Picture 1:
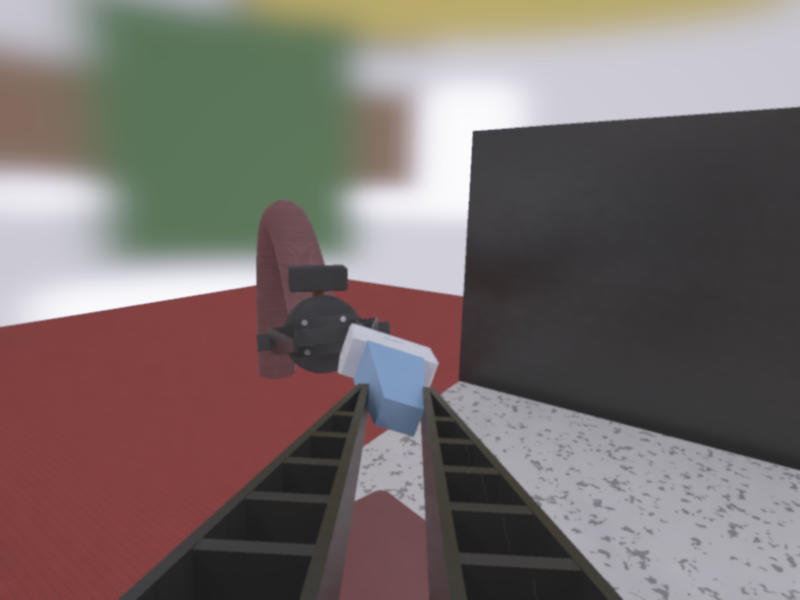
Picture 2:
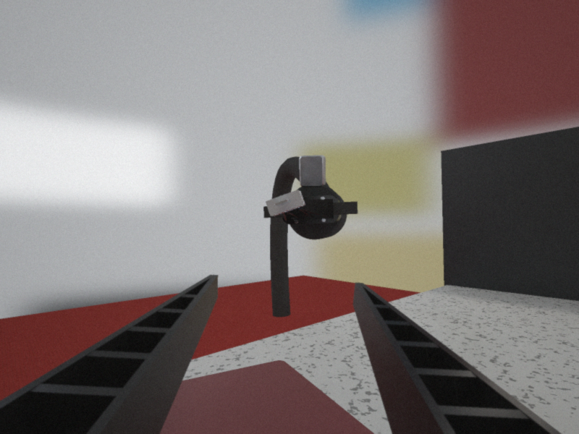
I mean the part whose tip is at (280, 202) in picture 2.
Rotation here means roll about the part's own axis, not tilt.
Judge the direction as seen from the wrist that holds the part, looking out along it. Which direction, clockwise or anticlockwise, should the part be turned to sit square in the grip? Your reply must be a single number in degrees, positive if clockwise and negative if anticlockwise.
-16
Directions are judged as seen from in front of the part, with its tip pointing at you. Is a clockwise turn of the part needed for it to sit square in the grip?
yes
